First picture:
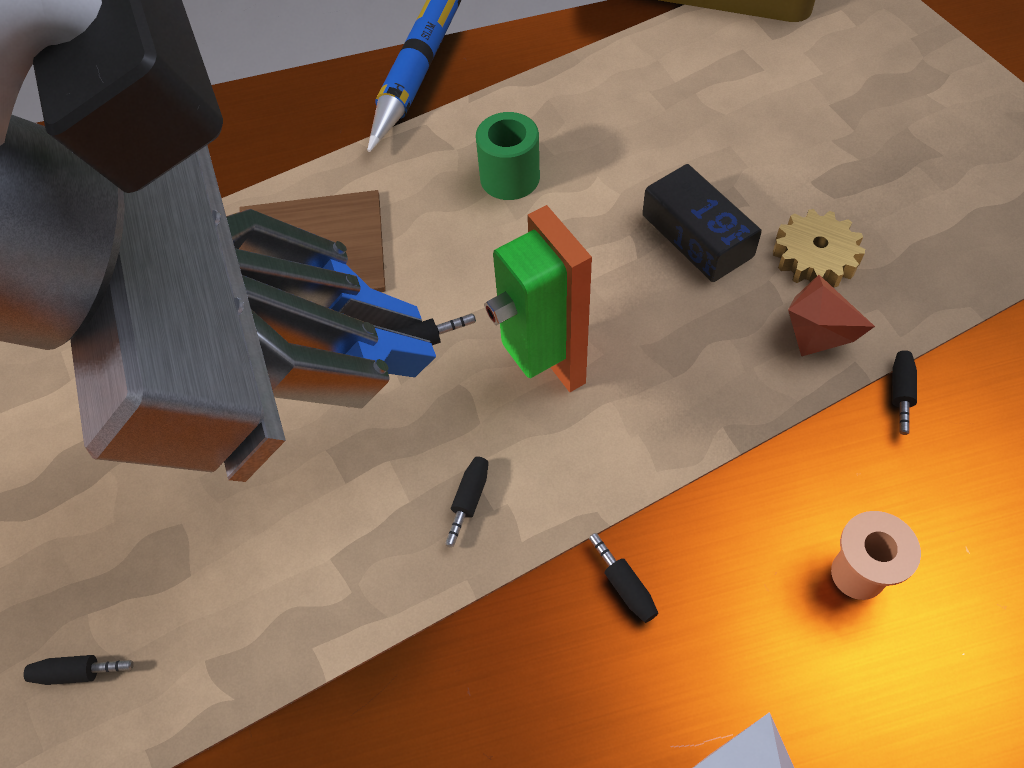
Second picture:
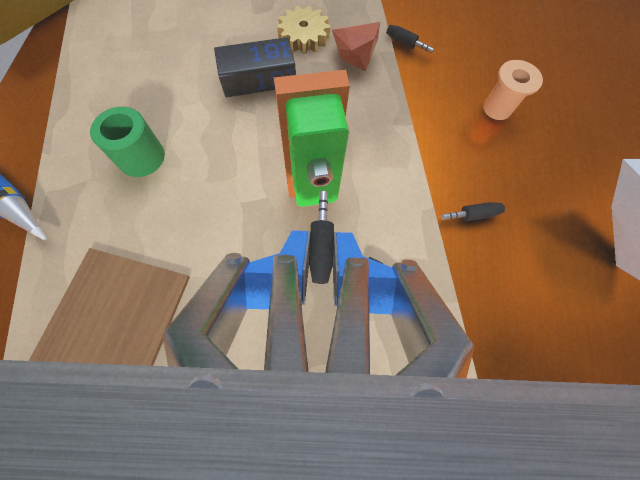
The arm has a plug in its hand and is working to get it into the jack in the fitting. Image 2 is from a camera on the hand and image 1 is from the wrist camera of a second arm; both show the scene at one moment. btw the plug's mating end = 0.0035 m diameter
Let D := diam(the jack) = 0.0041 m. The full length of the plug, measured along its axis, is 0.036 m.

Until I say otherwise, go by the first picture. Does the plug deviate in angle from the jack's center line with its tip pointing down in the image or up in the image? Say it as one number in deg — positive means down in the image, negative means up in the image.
+10

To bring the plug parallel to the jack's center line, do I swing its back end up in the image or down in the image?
Down

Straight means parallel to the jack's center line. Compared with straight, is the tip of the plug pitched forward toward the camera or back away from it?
The tip is pitched forward toward the camera.

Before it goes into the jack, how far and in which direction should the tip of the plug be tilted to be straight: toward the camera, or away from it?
7° away from the camera

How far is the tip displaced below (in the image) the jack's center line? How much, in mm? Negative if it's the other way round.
-1

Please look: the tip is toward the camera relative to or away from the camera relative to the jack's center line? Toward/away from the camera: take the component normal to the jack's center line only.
Toward
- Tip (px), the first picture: (474, 317)
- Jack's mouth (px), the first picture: (490, 313)
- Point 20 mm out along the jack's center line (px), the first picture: (441, 340)
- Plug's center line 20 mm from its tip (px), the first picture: (420, 335)
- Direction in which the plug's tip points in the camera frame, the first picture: [0.94, -0.32, 0.13]
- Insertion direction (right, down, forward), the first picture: [0.85, -0.47, 0.24]
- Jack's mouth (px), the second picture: (321, 181)
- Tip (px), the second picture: (323, 191)
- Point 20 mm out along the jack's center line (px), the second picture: (330, 226)
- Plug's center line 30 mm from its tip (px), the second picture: (320, 265)
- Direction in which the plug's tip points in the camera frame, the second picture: [0.04, -0.94, 0.33]
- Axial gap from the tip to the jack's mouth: 6 mm
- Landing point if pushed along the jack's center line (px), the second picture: (321, 178)
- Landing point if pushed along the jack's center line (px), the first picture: (489, 309)

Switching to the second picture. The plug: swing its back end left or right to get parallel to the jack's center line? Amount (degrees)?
Right, 12°
